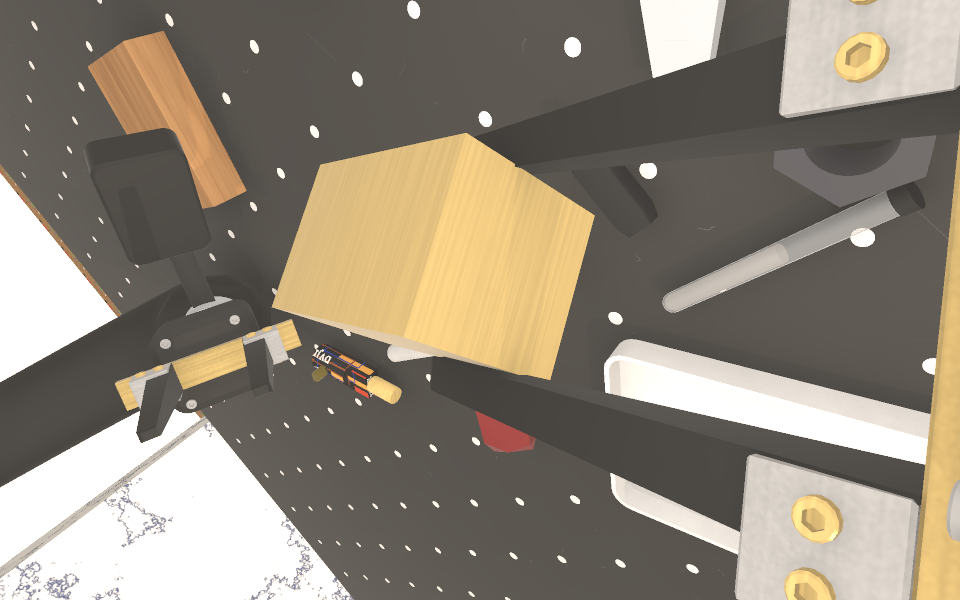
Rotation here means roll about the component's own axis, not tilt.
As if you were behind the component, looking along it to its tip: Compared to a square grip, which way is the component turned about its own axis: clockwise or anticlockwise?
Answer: Clockwise
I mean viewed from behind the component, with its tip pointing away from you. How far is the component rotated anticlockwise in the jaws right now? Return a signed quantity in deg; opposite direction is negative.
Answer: -15
